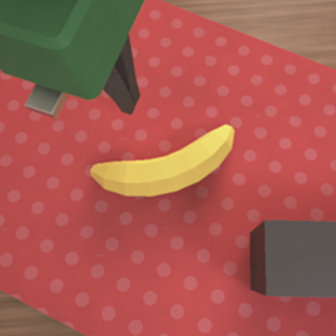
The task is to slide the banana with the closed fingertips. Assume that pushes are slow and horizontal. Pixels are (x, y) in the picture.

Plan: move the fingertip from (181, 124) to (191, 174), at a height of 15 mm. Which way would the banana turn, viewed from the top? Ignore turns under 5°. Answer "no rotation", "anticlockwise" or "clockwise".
clockwise
